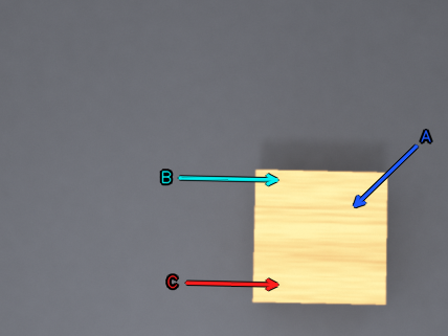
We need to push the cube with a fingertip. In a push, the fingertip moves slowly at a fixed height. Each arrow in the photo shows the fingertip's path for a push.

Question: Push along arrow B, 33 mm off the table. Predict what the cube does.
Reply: It slides, and turns clockwise by about 20° (seen from above).

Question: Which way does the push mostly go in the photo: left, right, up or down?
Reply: right
